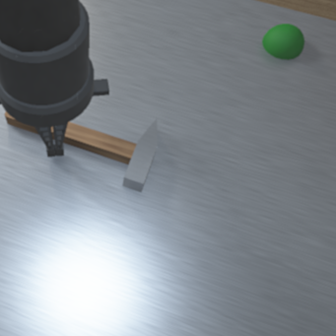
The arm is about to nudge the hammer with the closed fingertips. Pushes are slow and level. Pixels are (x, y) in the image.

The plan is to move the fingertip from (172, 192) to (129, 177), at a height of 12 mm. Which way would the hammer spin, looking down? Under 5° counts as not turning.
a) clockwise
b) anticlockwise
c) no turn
a
